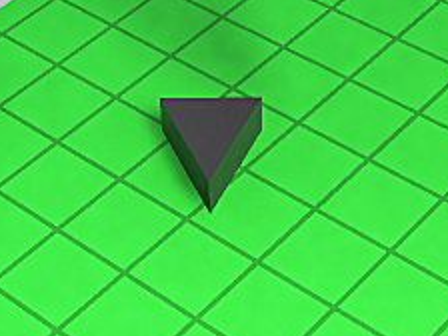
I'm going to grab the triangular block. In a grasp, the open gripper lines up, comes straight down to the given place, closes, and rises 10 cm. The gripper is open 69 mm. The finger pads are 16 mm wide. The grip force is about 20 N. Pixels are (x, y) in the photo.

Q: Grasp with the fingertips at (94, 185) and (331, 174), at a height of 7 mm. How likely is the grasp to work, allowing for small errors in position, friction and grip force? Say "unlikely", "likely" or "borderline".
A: likely
